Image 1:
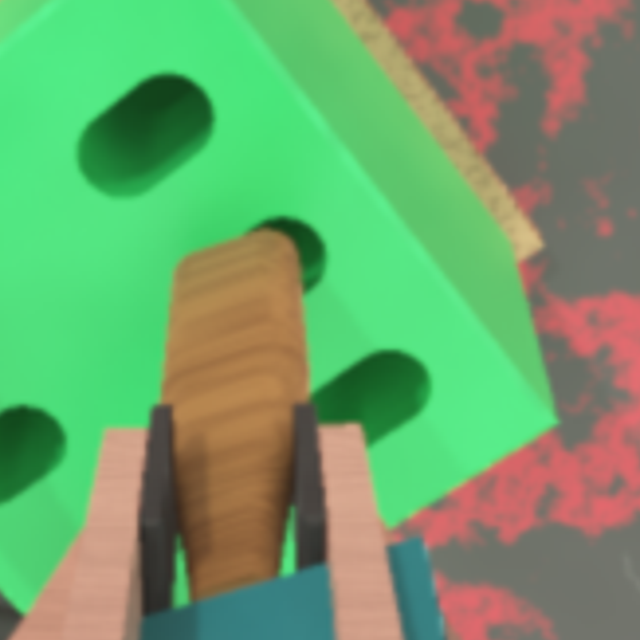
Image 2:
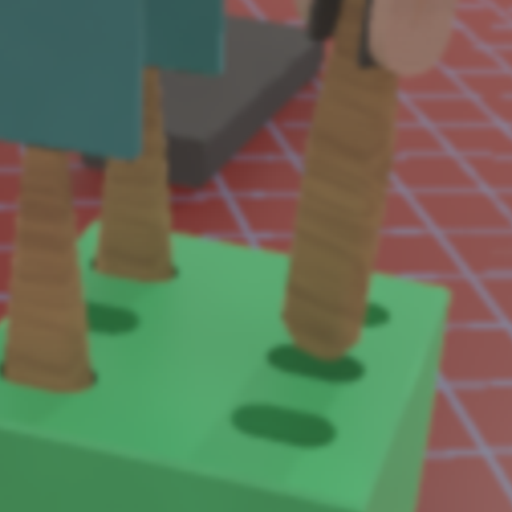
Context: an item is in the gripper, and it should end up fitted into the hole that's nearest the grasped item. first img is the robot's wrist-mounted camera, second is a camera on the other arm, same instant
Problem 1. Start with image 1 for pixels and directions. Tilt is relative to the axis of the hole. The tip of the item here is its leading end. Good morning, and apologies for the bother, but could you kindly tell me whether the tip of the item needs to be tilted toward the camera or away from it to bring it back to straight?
Toward
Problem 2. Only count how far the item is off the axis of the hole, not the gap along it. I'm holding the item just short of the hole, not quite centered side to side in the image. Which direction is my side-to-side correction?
Rightward.
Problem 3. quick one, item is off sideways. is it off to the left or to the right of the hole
to the left
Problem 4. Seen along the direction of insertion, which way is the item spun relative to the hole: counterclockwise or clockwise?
It's spun clockwise.
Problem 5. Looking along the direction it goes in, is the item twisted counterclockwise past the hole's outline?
No.
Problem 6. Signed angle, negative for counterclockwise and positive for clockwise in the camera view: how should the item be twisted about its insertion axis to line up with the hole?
-19°
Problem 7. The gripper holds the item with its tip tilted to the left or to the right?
The tip is tilted to the left.
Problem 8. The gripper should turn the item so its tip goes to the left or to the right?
So the tip goes to the right.
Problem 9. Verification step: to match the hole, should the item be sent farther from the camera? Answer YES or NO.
YES
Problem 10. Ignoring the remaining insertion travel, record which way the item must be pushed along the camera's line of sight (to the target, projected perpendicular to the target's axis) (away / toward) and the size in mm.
Away, 1.9 mm
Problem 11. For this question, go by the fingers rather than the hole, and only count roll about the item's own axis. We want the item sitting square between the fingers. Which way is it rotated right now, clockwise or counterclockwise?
Right now it's rotated counterclockwise, by 18°.
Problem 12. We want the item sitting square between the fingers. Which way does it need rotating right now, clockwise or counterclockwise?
It needs rotating clockwise, by 18°.
